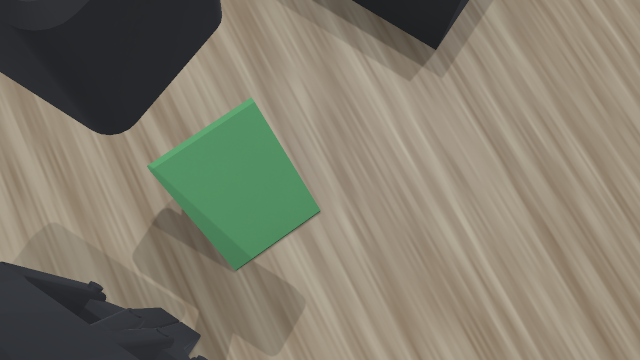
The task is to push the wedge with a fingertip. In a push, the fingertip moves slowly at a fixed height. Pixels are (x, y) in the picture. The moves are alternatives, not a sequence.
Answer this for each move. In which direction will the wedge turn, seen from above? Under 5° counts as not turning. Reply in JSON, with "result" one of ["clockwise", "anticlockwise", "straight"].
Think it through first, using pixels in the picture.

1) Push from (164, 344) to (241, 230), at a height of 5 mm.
Center of mass: (237, 181)
Looking along the push, its line passes 10 mm right of the center of mass.
Pushing on the right turns it counterclockwise.
Answer: {"result": "anticlockwise"}

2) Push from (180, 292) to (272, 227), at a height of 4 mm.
Center of mass: (237, 181)
Looking along the push, its line passes 21 mm right of the center of mass.
Pushing on the right turns it counterclockwise.
Answer: {"result": "anticlockwise"}
